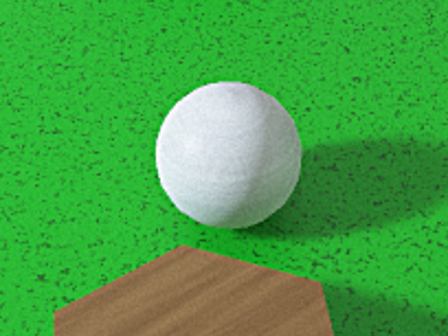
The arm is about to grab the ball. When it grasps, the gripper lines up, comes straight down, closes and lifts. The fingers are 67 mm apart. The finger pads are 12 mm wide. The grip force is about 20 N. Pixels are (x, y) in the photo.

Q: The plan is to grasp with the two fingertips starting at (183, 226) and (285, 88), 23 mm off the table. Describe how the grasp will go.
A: It's held firmly, and lifts cleanly.
